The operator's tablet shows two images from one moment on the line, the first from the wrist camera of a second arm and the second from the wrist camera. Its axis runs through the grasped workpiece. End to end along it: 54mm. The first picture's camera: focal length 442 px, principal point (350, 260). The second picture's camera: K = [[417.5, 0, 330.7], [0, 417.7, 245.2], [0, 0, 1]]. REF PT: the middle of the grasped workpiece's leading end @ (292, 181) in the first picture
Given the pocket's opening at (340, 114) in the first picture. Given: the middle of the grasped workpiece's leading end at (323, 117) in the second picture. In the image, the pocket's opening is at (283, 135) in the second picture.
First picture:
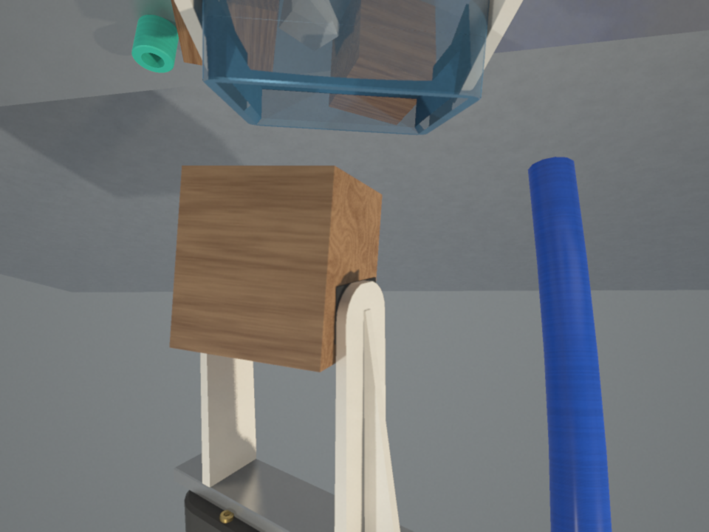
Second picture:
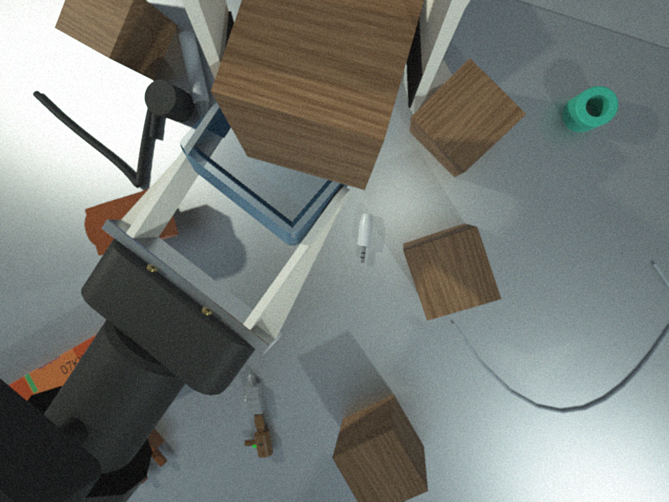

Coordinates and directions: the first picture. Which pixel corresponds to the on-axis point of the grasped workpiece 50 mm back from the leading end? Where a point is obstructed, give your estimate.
(281, 333)
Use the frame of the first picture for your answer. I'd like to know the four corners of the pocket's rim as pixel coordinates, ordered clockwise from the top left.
(226, 84), (458, 99), (414, 132), (261, 123)
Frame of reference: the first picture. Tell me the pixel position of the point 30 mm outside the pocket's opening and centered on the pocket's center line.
(336, 213)
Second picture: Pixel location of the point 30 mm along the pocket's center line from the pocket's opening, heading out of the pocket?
(279, 97)
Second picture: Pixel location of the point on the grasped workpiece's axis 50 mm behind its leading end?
(322, 42)
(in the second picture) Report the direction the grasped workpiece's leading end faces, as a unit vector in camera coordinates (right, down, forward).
[-0.02, 0.11, 0.99]
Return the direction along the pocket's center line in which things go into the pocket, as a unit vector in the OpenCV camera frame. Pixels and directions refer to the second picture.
[-0.07, 0.23, 0.97]
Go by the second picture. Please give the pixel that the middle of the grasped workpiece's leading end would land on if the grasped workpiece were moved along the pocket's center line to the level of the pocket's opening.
(320, 141)
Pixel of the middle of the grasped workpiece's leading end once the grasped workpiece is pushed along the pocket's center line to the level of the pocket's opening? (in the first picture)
(294, 116)
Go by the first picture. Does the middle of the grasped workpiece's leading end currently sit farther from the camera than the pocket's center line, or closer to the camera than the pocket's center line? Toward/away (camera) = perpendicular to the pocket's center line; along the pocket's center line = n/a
farther
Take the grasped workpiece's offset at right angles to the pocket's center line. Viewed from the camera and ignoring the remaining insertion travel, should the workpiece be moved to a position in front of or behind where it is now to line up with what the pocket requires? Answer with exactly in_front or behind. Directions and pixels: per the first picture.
in_front
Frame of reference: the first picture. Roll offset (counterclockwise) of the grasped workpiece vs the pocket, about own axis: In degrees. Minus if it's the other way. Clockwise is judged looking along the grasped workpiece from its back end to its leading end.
22
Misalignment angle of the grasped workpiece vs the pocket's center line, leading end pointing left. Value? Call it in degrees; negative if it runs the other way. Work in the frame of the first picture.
-2
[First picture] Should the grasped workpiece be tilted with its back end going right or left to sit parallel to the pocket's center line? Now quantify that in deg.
right, 2 degrees
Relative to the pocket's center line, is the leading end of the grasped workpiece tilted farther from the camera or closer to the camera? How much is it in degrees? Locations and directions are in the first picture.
farther, 7 degrees
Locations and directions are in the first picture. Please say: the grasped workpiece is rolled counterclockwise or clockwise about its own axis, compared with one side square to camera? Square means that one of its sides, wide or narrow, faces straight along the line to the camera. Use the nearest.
counterclockwise
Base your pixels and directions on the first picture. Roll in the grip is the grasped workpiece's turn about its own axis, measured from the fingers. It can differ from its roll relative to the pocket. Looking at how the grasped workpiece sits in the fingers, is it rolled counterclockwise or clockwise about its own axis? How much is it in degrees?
clockwise, 15 degrees
